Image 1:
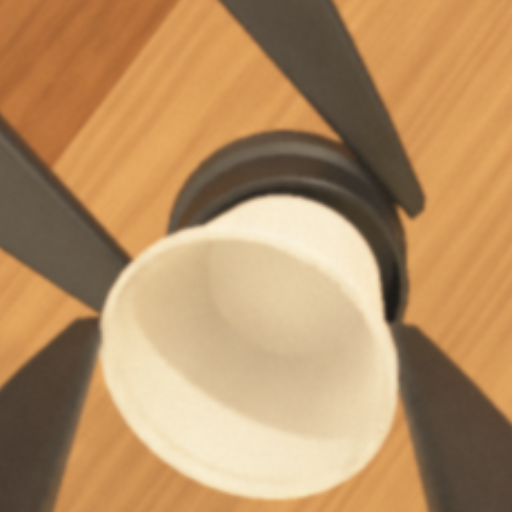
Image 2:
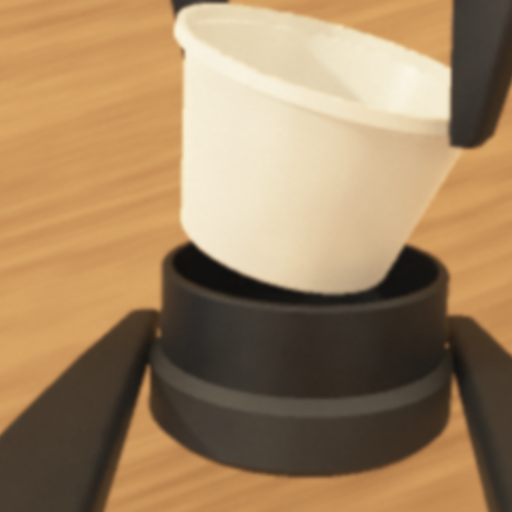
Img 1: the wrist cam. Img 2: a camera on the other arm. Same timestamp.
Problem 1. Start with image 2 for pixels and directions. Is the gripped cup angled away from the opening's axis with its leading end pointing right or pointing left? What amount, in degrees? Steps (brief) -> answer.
Leading end at (285, 239)
20 mm back along its center line: (322, 114)
If it were straight, that would be at (290, 105)
The difference has a component of 32.1 px right
At about 6.96 px/mm, that's 32.1 / 6.96 = 4.6 mm
Its back end leans asin(4.6 / 20) = 13° that way, so its leading end points left
Answer: Left, 13 deg
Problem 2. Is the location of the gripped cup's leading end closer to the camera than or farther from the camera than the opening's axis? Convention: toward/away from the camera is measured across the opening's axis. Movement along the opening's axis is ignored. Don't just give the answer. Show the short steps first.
Image 2: leading end at (285, 239), opening at (306, 262)
Image 1: leading end at (289, 279), opening at (287, 292)
Let g be the gap along the axis, d the offset away from image 2's camera, and s the offset to the right in image 2
s ≈ -3.3 mm
In image 2 it looks 3.3 mm out along the axis: 0.96 g + 0.28 d = 3.3
In image 1 it looks 0.5 mm across the axis (right is positive): 0.62 d - 0.78 s = 0.5
Solving: g = 4.4 mm, d = -3.3 mm
Answer: Closer
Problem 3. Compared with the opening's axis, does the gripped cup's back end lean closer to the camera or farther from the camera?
Closer
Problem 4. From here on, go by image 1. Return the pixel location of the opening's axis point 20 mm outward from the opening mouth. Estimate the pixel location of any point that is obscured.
(290, 349)
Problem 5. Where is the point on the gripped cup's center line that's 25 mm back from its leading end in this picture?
(249, 357)
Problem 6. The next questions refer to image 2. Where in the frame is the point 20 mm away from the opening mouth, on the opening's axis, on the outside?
(311, 132)
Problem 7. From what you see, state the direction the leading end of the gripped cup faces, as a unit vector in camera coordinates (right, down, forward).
[-0.28, 0.92, 0.29]
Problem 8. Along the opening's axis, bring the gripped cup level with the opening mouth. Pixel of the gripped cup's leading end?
(283, 267)
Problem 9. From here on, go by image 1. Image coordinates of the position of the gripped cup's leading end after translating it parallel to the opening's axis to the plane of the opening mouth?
(289, 268)
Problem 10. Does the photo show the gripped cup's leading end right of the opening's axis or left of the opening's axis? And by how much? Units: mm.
Right, 0.5 mm
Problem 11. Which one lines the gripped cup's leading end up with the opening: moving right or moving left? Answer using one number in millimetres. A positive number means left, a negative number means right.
0.5
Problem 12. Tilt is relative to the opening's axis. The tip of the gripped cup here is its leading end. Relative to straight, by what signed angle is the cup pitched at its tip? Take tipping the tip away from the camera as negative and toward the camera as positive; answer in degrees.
+2°
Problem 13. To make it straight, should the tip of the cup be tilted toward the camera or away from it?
The tip should be tilted 2° away from the camera.
